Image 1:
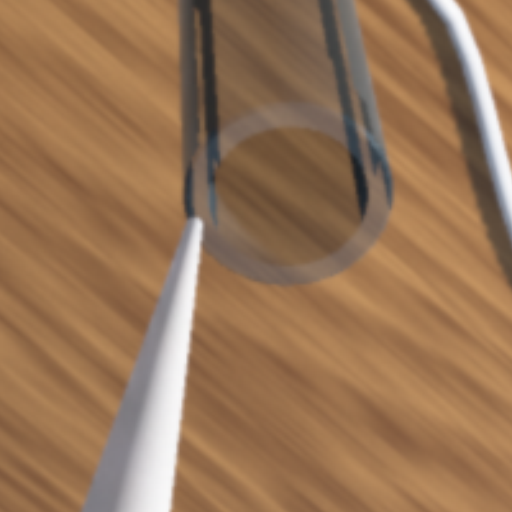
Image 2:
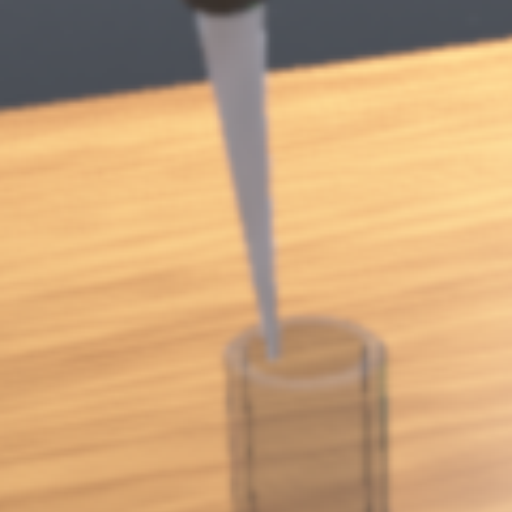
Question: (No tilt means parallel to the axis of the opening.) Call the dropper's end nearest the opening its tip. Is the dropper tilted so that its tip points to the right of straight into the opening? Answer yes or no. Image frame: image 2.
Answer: yes
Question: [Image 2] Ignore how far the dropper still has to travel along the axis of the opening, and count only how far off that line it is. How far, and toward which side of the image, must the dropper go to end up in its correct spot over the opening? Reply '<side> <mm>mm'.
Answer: right 3.8mm
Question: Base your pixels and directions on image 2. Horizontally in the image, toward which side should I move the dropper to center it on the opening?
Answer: The right.
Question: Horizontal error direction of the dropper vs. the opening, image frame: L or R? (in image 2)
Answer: L
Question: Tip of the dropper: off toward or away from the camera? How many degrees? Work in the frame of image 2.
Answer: Away, 7°
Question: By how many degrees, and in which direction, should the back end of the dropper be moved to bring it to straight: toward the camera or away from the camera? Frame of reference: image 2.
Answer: 7°, away from the camera
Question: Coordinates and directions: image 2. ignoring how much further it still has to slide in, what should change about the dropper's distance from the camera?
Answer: make it farther
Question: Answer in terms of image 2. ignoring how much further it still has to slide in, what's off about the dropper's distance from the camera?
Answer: it's too close
